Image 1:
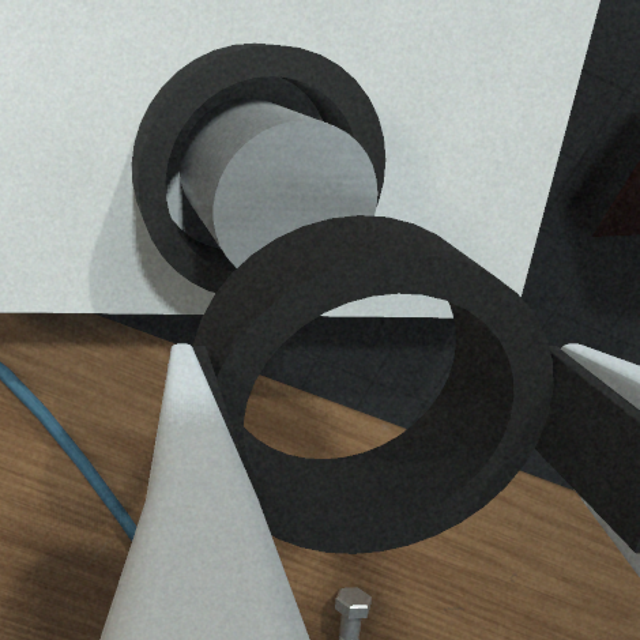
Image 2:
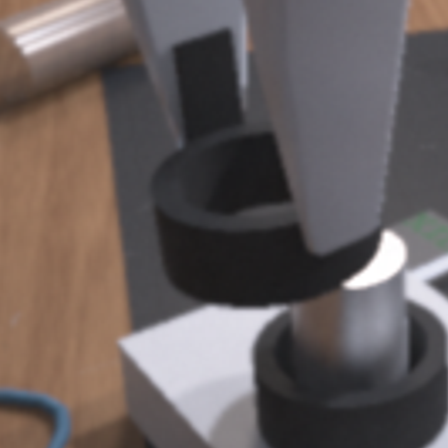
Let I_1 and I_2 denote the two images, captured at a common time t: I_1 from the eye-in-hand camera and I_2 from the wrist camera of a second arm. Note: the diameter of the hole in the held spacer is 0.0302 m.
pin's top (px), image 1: [295, 206]
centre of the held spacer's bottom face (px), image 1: [338, 361]
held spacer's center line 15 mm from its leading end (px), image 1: [375, 417]
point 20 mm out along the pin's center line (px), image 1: [341, 244]
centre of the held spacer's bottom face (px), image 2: [274, 247]
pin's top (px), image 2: [346, 255]
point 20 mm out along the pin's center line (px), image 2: [342, 161]
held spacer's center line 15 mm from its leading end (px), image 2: [264, 173]
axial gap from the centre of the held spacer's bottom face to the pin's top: 11 mm
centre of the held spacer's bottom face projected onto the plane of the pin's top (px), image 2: [278, 299]
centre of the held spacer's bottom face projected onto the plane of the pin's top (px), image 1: [315, 332]
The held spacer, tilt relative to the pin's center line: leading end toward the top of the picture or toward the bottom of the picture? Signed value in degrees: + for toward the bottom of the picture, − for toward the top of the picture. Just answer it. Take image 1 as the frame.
-2.7
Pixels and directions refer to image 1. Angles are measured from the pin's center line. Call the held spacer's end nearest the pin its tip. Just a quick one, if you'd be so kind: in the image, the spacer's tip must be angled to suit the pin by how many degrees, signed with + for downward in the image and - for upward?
+2.7°
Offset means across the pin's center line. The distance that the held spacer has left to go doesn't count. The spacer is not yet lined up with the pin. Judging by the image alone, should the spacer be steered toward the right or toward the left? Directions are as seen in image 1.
Toward the left
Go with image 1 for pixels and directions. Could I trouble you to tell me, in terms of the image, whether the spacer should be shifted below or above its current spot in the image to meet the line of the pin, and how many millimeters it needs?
Above, 18 mm
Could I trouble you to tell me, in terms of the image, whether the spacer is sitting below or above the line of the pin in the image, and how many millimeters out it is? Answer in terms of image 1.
Below, 18 mm
